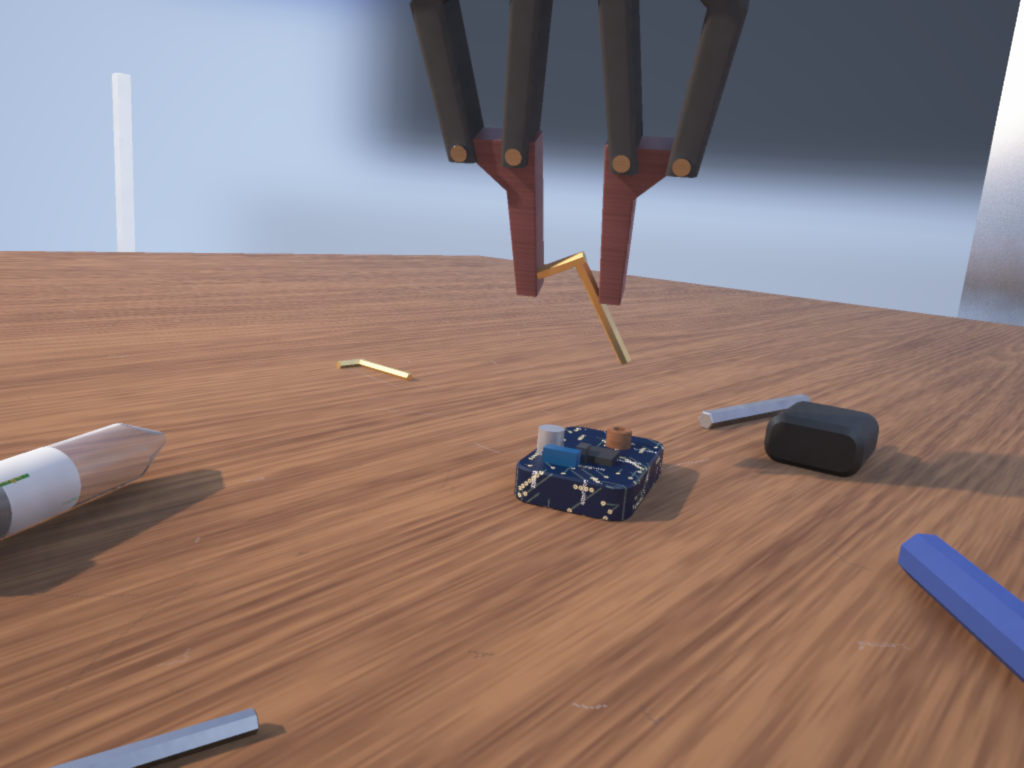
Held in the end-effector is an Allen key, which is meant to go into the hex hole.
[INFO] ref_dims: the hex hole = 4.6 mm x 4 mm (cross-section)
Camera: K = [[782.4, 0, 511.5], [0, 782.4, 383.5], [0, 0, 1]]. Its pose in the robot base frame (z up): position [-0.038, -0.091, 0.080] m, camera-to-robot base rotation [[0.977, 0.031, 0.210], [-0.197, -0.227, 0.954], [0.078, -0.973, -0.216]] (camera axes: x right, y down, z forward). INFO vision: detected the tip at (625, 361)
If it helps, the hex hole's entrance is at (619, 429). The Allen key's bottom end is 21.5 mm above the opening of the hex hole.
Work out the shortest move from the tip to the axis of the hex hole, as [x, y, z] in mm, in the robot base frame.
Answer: [0.6, -0.1, 0.0]
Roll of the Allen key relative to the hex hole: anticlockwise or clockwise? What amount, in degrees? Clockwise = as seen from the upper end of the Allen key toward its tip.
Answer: Can't tell exactly from this view: somewhere between 21 deg clockwise and 17 deg anticlockwise. A closer look or another angle would help.
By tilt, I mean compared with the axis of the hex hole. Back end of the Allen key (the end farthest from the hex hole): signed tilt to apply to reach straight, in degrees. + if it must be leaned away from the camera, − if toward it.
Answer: 23°
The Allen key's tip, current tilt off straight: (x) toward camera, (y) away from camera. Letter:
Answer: y
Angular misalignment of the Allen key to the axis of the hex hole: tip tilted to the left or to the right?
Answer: right
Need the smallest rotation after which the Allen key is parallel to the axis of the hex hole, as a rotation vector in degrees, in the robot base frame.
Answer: [-10, 33, 0]
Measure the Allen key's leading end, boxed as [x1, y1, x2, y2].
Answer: [619, 358, 630, 365]
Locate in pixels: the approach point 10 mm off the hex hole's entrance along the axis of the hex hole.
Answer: (623, 398)
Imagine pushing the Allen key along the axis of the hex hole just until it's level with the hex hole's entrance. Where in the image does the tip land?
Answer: (617, 429)
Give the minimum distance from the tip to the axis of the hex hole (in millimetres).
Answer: 1
